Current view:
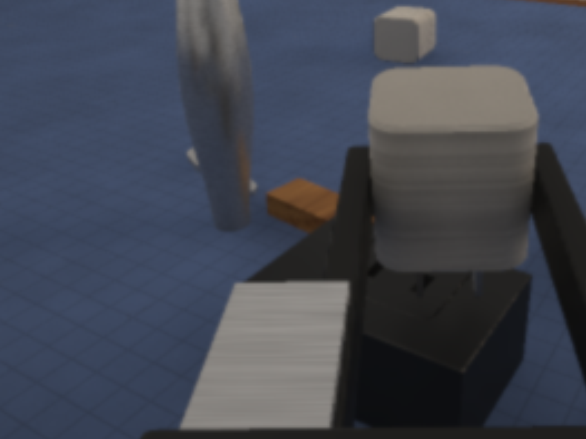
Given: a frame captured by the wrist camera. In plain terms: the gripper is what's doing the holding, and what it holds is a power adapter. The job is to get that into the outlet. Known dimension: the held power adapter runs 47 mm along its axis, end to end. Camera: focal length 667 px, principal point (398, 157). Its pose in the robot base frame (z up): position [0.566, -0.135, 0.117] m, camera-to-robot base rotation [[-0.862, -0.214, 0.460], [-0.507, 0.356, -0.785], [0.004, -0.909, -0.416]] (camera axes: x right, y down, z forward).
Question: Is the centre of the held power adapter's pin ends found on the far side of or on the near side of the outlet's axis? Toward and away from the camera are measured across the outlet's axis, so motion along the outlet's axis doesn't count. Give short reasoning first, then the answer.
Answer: Bottom at (448, 288), outlet at (399, 275)
Gap along the axis ≈ 3.3 mm
Pushed straight in, it lands at (447, 301)
Its miss has a component of 23.9 px to the near side
Scale that way ≈ 2.57 px/mm
Offset = 23.9 / 2.57 = 9.3 mm
Answer: Near side
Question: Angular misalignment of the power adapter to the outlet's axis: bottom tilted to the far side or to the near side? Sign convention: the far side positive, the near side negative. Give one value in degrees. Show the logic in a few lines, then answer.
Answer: If it were straight, the power adapter would be seen about 54° from end-on
It's seen about 49° from end-on
Its back end leans 54 - 49 = 5° to the near side, so its bottom points to the far side
Answer: 5
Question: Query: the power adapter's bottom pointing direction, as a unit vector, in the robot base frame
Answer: [0.02, -0.10, -1.00]
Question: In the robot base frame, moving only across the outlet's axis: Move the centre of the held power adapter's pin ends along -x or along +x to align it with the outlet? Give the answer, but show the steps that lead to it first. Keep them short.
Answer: Move right ≈ -11.3 mm, along [-0.88, -0.47, 0.00]
Move to the far side ≈ 9.3 mm, along [0.47, -0.88, 0.00]
x: -11.3 × -0.88 + 9.3 × 0.47 = 14.3 mm
Answer: +x
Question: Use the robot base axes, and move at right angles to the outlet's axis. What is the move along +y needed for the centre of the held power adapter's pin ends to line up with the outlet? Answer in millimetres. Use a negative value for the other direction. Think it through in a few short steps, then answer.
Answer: Move right ≈ -11.3 mm, along [-0.88, -0.47, 0.00]
Move to the far side ≈ 9.3 mm, along [0.47, -0.88, 0.00]
y: -11.3 × -0.47 + 9.3 × -0.88 = -2.9 mm
Answer: -2.9
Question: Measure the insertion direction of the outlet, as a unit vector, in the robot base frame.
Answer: [0.00, 0.00, -1.00]
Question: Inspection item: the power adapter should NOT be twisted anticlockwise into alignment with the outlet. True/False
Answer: True
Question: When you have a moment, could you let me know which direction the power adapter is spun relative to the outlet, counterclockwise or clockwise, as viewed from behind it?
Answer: Counterclockwise
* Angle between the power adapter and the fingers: 86°
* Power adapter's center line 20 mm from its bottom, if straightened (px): (451, 209)
